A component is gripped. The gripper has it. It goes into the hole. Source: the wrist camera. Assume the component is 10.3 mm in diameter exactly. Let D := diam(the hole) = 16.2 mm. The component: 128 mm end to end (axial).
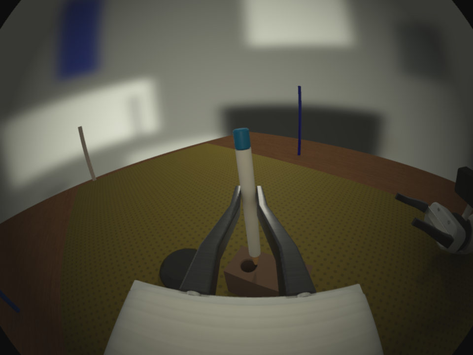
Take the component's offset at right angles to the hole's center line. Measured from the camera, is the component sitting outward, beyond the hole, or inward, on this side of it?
Inward
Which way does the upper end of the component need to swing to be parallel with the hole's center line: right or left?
right
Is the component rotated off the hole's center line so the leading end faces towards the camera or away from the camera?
towards
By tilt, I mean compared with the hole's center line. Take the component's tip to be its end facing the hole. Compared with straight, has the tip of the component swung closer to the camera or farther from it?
closer
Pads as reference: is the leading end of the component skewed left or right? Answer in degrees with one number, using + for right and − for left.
+7
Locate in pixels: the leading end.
[256, 266]
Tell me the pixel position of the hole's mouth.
[248, 265]
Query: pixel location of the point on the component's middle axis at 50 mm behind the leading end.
[252, 229]
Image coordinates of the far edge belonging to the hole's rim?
[248, 259]
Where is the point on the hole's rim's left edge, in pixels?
[240, 265]
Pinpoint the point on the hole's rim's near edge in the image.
[248, 271]
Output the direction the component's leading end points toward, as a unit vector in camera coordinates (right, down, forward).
[0.13, 0.92, 0.38]
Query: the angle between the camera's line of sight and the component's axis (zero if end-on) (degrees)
38°
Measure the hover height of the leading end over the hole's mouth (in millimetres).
3.5 mm
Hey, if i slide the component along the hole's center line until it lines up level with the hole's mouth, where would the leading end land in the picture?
[256, 268]
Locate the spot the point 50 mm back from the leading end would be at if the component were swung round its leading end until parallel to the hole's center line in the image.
[256, 230]
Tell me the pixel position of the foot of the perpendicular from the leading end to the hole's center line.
[248, 263]
